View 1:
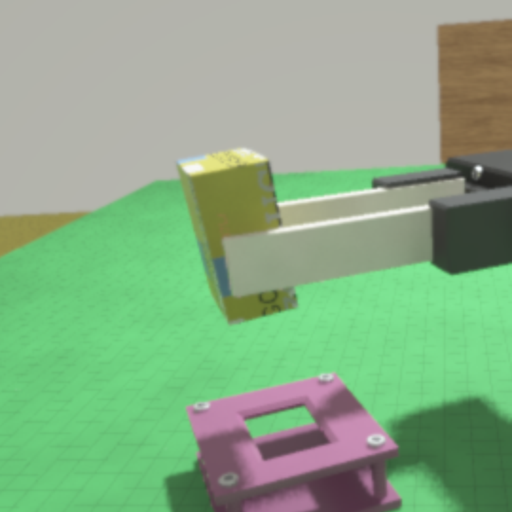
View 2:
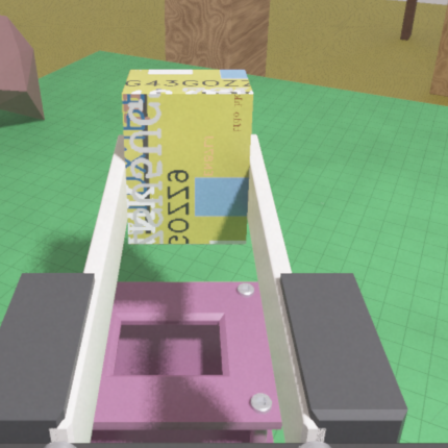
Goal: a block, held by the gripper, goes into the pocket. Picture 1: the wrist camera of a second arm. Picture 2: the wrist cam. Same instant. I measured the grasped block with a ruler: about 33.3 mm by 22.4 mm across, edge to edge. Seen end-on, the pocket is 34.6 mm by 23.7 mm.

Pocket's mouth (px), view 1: (284, 426)
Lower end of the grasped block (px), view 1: (252, 301)
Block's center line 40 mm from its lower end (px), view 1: (223, 177)
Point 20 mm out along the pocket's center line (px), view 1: (277, 375)
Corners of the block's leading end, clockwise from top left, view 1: (211, 295), (273, 279), (299, 307), (229, 326)
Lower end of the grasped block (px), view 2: (187, 224)
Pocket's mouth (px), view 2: (169, 342)
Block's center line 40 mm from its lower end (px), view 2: (187, 97)
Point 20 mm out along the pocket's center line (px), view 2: (168, 295)
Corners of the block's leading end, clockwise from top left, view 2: (135, 206), (239, 206), (246, 244), (128, 244)
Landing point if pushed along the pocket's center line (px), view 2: (187, 335)
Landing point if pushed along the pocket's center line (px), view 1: (272, 420)
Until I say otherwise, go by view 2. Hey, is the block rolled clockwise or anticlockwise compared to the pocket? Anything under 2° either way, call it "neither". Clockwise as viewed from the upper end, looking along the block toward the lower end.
neither
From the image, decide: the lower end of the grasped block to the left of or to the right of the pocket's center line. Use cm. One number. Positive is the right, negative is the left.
0.62
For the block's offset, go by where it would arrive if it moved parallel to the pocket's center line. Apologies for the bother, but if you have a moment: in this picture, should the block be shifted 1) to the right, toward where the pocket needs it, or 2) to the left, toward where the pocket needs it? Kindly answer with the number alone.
2
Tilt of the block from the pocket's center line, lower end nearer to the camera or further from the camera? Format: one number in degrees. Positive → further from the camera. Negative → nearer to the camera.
-4
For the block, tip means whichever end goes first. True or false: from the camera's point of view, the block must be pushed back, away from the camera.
False
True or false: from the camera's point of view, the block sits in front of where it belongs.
False
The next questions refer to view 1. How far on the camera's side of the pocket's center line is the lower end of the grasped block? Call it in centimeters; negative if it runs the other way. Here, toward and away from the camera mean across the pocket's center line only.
-0.55
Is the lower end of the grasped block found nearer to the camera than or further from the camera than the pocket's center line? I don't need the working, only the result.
Further
